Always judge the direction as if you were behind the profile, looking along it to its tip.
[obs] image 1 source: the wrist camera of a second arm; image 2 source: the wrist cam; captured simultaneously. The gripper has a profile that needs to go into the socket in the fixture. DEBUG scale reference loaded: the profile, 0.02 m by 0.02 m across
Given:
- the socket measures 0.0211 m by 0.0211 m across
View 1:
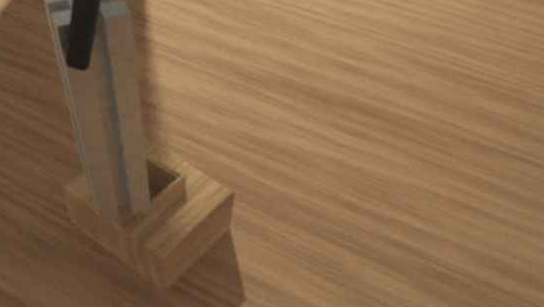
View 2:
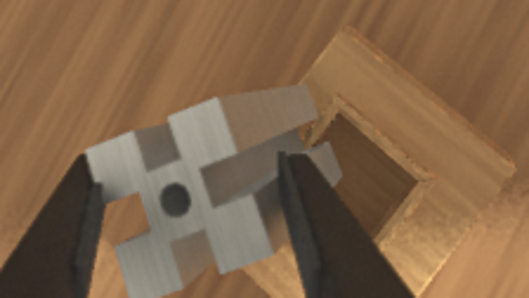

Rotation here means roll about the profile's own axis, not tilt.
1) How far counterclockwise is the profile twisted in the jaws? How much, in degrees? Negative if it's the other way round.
21
